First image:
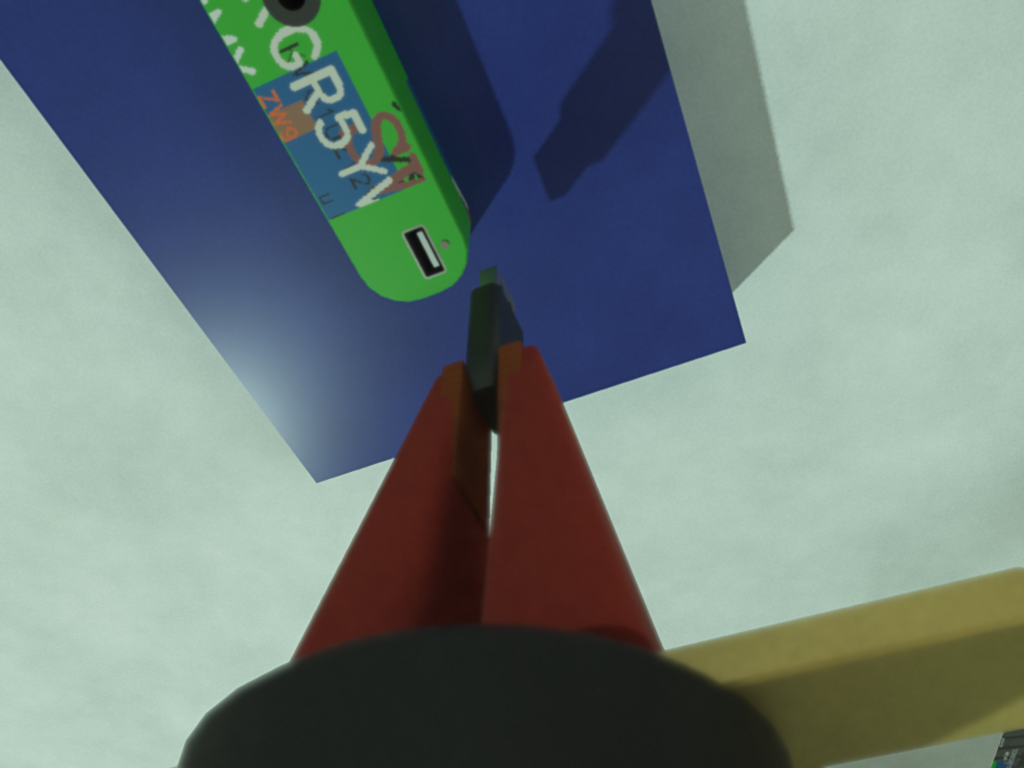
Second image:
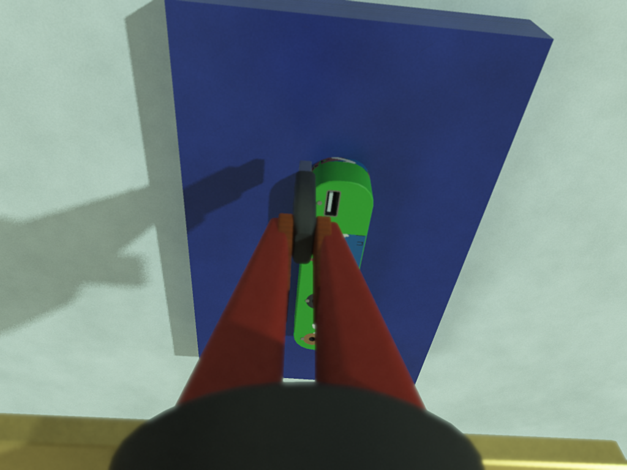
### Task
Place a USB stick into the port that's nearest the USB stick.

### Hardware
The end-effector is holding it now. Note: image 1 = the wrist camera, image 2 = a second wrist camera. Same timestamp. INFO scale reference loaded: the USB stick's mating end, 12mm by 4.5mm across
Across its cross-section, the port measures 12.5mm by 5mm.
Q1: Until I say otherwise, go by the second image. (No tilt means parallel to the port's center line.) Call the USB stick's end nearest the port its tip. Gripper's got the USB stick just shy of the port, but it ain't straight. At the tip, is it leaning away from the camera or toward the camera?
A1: Away
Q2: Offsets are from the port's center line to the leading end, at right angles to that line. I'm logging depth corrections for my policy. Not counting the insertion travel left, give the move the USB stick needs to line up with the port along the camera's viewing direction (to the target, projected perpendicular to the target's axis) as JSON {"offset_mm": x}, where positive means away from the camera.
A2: {"offset_mm": 15.8}
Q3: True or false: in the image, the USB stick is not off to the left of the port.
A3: False
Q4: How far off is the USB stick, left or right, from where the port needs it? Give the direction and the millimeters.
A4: 11.3 mm left
